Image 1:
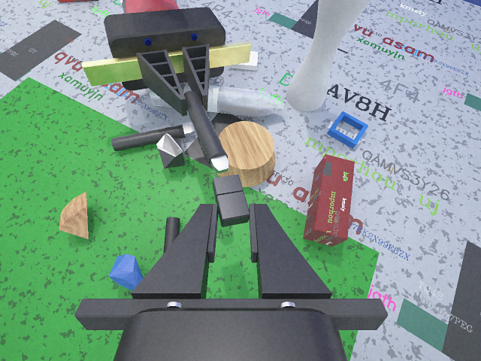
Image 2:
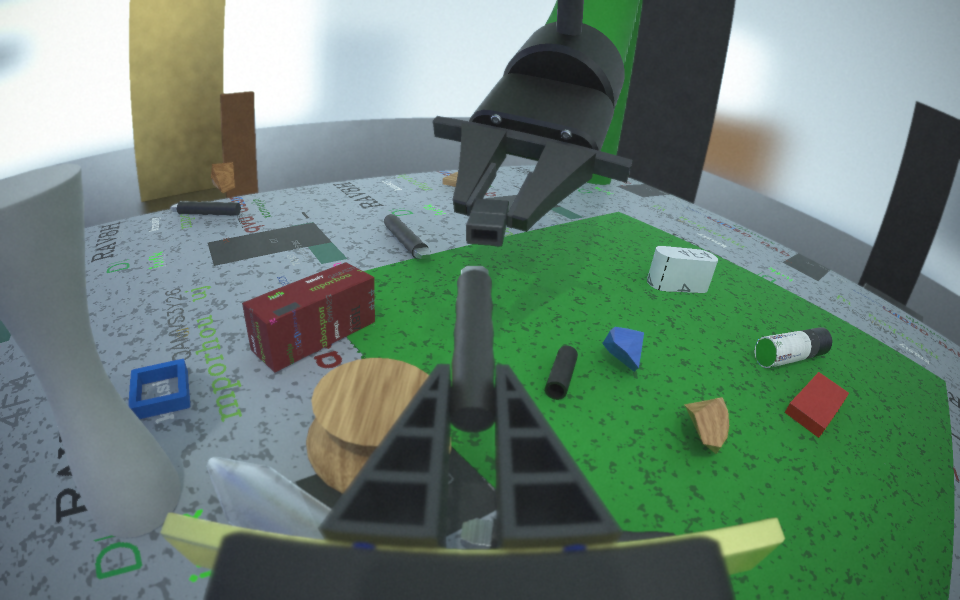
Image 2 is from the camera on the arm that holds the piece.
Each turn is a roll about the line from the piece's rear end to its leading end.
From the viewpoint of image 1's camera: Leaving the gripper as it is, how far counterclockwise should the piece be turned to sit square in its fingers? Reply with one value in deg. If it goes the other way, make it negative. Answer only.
0
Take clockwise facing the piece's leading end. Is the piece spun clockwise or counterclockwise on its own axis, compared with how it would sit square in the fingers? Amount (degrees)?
0°
